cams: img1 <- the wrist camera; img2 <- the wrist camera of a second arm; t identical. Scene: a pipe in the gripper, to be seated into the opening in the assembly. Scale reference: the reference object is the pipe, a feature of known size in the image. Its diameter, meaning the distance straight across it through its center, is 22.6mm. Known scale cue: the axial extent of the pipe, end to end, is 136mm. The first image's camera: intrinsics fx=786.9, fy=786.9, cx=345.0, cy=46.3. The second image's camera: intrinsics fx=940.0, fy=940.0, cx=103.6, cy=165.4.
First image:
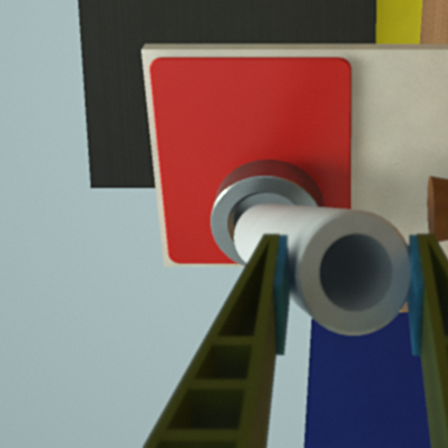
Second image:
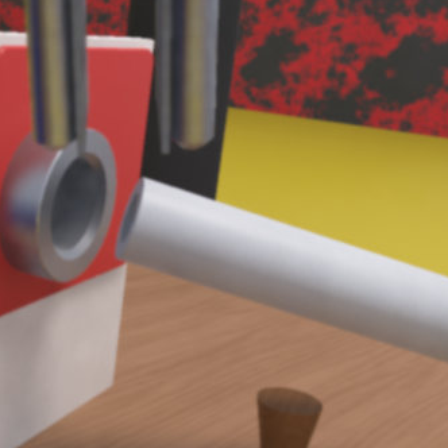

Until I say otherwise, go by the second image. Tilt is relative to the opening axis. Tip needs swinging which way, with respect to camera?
Away from the camera.

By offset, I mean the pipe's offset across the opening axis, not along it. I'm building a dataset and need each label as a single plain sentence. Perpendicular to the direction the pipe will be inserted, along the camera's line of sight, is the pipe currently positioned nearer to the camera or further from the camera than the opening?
It is positioned further from the camera.

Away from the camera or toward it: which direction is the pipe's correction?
Toward the camera.

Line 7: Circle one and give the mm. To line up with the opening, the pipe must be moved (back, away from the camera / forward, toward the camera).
Forward, toward the camera, 4.6 mm

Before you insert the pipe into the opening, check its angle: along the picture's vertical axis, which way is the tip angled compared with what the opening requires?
Up

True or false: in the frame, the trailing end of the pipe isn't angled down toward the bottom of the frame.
False
